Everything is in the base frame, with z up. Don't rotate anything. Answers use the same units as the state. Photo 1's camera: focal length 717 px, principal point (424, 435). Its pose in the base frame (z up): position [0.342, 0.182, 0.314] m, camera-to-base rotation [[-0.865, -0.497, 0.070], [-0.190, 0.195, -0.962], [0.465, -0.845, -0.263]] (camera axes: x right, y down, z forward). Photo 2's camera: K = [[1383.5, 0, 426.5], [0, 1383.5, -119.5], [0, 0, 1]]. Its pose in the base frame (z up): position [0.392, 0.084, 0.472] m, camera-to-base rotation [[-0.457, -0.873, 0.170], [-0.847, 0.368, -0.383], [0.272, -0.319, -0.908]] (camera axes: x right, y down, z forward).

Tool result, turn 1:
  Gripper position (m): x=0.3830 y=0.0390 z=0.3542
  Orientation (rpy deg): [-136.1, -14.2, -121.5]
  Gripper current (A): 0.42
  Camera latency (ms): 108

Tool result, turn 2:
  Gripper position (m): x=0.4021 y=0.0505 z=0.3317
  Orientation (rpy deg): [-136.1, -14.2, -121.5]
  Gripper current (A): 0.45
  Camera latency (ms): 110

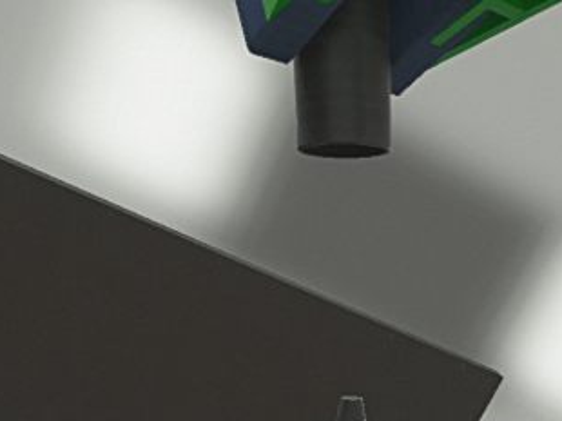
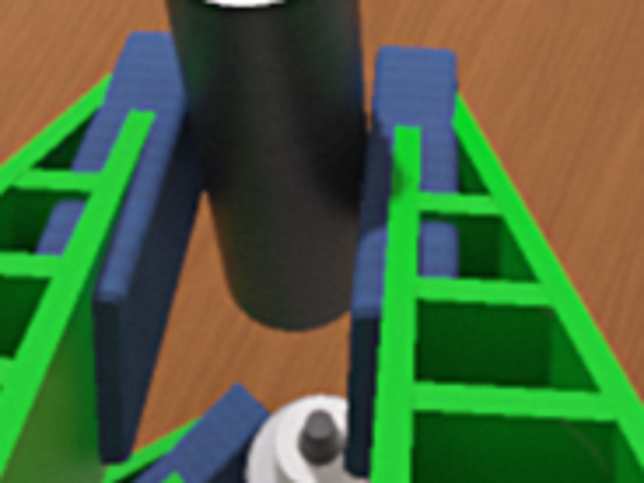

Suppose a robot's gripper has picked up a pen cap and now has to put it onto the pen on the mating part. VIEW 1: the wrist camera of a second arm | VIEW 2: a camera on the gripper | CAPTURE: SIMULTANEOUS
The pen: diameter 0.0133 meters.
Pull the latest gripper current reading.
0.45 A
